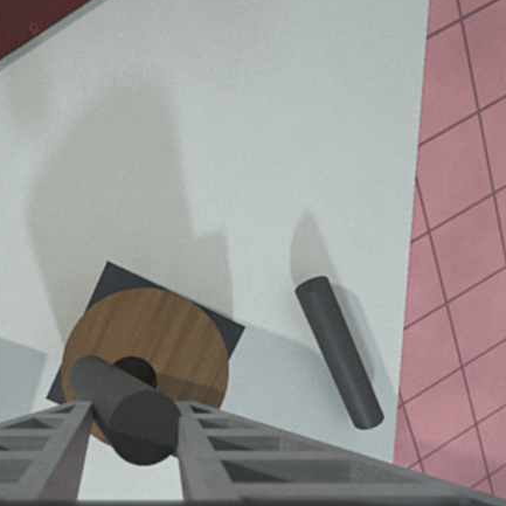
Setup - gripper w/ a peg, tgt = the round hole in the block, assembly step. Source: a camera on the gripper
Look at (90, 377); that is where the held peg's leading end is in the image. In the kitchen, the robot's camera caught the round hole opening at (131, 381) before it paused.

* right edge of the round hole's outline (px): (157, 381)
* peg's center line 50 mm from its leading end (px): (118, 402)
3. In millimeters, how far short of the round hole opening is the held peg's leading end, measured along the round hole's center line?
Hard to tell when looking along the axis: probably 3 to 23 mm. A look from the side would settle it.
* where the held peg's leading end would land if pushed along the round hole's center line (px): (93, 372)
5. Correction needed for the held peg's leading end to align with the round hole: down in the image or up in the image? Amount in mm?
down, 3 mm
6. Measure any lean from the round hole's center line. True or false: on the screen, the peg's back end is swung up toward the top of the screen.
True
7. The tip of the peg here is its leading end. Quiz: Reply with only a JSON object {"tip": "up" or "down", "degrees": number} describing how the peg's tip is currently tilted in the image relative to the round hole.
{"tip": "down", "degrees": 2}
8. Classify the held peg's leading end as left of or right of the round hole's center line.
left
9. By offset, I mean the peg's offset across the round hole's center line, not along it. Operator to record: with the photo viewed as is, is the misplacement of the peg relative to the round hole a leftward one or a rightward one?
Leftward
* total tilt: 14 degrees
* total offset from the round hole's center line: 14 mm
